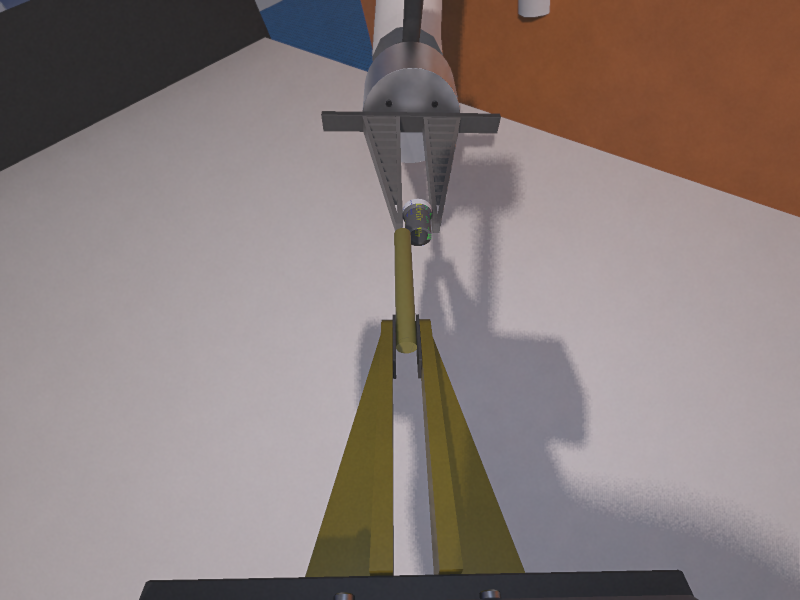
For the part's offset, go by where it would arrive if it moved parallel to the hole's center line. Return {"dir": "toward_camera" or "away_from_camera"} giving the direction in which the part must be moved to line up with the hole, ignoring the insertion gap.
{"dir": "away_from_camera"}
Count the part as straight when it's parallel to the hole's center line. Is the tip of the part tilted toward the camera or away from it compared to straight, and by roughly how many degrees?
Away from the camera, 3°
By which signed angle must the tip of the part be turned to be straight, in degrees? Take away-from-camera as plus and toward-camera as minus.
-3°
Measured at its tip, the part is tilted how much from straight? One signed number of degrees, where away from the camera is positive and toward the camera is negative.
+3°
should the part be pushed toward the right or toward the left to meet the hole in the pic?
toward the right
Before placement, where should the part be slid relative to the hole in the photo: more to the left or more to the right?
It should be slid more to the right.
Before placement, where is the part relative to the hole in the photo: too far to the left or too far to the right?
It's too far to the left.
